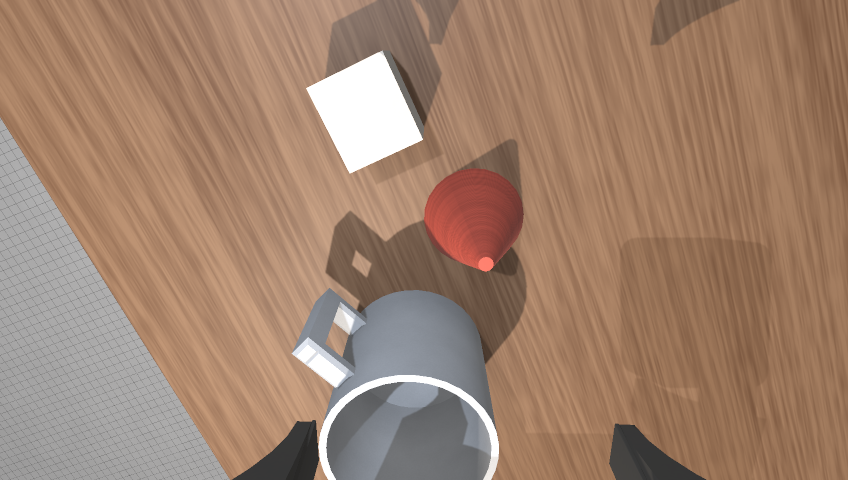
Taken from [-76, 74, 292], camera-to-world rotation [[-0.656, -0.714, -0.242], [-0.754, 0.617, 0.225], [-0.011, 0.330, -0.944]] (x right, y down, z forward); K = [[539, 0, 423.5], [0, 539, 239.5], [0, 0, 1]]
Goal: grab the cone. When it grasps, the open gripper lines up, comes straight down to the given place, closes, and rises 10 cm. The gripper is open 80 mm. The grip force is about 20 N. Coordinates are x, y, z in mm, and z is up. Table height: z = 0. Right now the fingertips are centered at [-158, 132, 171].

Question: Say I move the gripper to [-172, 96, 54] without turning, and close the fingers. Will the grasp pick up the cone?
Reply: Yes

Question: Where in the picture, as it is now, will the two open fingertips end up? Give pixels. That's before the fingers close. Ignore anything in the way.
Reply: [441, 247] and [611, 248]

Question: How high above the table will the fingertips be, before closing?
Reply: 54 mm
